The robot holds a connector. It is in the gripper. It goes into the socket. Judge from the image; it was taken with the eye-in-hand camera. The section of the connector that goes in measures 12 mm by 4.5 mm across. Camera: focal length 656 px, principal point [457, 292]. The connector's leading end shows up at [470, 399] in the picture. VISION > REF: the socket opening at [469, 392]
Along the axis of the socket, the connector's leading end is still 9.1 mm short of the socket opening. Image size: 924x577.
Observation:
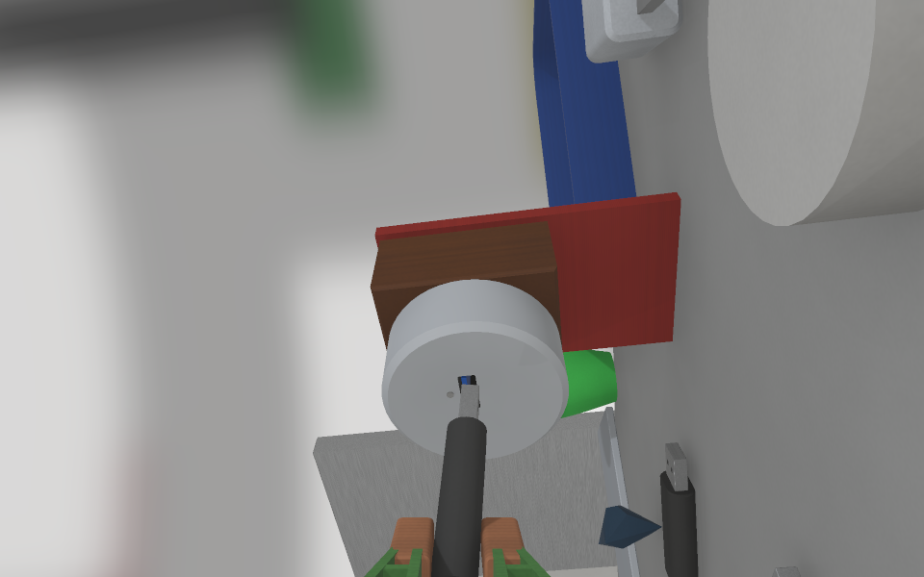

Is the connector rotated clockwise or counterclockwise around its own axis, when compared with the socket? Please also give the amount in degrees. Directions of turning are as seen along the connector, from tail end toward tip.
8 deg clockwise

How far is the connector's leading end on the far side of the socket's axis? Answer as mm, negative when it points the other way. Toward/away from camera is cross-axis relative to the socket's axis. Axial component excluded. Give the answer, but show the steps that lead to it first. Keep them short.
Tip at [470, 399], socket at [469, 392]
Gap along the axis ≈ 9.1 mm
Pushed straight in, it lands at [470, 375]
Its miss has a component of 16.8 px to the near side
Scale that way ≈ 2.72 px/mm
Offset = 16.8 / 2.72 = 6.2 mm
Answer: -6.2

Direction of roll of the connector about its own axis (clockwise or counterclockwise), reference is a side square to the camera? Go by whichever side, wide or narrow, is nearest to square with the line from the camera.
Counterclockwise

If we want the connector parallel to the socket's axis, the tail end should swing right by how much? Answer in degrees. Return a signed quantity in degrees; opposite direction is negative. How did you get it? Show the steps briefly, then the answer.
Tip at [470, 399]
30 mm back along its center line: [461, 503]
If it were straight, that would be at [471, 494]
The difference has a component of 10.3 px left
At about 4.48 px/mm, that's 10.3 / 4.48 = 2.3 mm
Its tail end leans asin(2.3 / 30) = 4° that way, so its tip points right
Answer: 4

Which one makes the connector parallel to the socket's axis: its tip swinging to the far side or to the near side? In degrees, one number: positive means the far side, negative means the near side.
7

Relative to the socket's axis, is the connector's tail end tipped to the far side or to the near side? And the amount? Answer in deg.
7 deg to the far side

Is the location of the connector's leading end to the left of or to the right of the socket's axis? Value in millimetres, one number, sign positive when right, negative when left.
0.3
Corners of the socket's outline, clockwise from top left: [457, 376], [475, 374], [480, 407], [463, 409]
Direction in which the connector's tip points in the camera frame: [0.08, -0.66, 0.74]
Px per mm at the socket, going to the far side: 2.7
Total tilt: 8 deg
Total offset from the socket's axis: 6.2 mm
